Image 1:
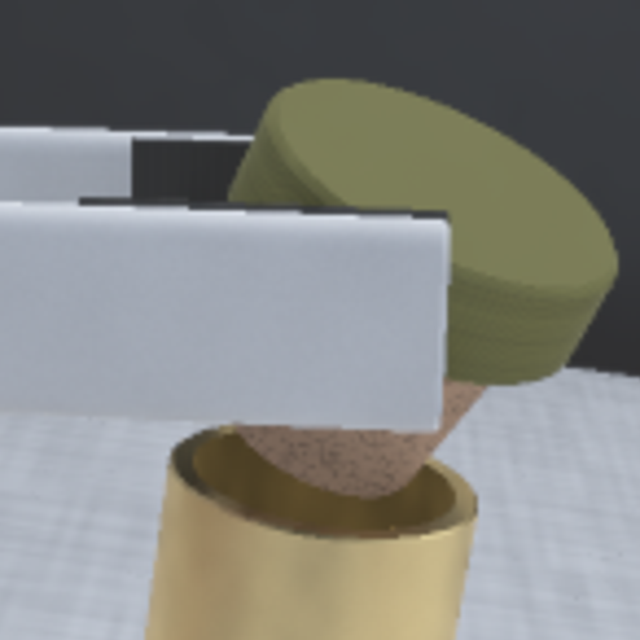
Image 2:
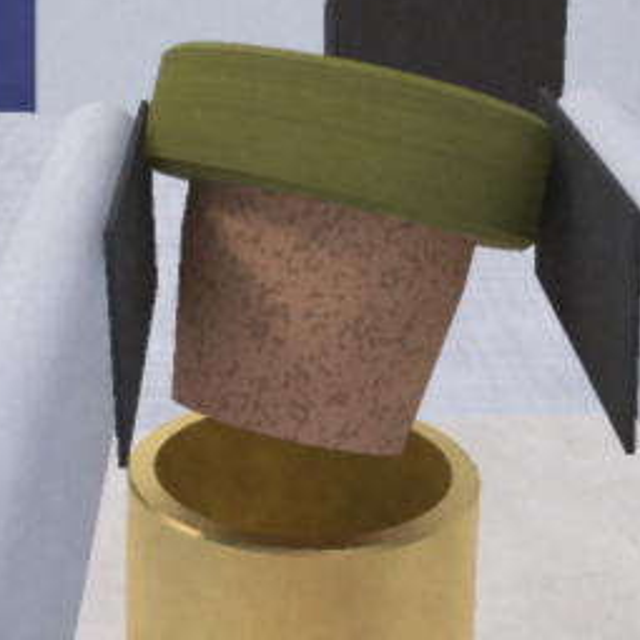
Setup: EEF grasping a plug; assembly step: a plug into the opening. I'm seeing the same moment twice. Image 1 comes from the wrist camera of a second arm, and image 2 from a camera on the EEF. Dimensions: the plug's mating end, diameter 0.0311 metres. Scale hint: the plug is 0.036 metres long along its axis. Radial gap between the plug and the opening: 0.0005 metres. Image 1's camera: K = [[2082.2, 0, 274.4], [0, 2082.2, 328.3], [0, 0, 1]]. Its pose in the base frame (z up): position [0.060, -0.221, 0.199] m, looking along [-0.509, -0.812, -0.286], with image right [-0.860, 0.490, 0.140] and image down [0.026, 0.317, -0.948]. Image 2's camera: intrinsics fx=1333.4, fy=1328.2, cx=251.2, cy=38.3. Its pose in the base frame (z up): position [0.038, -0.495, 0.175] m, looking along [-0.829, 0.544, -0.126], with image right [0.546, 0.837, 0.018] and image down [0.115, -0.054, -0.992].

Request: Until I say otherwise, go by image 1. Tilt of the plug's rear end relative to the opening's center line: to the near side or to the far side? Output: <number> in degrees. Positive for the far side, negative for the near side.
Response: -12

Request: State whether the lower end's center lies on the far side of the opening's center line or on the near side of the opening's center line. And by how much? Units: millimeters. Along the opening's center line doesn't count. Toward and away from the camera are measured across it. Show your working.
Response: Image 1: lower end at (319, 428), opening at (324, 476)
Image 2: lower end at (286, 423), opening at (302, 463)
Let g be the gap along the axis, d the offset away from image 1's camera, and s the offset to the right in image 1
s ≈ -1.5 mm
In image 1 it looks 5.5 mm out along the axis: 0.94 g + 0.35 d = 5.5
In image 2 it looks -1.8 mm across the axis (right is positive): -1.0 d - 0.03 s = -1.8
Solving: g = 5.2 mm, d = 1.8 mm
=> 1.8 mm to the far side

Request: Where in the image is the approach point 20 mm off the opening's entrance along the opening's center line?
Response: (349, 318)

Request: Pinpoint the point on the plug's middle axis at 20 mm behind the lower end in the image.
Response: (387, 295)

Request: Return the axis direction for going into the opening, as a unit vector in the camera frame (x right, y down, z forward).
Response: [-0.14, 0.95, 0.29]

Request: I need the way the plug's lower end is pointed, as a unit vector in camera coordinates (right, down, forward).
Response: [-0.39, 0.80, 0.47]

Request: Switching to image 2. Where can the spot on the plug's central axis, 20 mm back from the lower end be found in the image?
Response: (326, 237)

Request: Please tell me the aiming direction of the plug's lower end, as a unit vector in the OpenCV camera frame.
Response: [-0.22, 0.96, -0.15]

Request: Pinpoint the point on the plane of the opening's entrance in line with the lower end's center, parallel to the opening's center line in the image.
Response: (285, 469)

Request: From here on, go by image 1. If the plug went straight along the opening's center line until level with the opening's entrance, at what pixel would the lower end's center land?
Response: (312, 469)

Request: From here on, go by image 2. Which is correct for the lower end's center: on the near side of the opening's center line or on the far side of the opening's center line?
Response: Near side
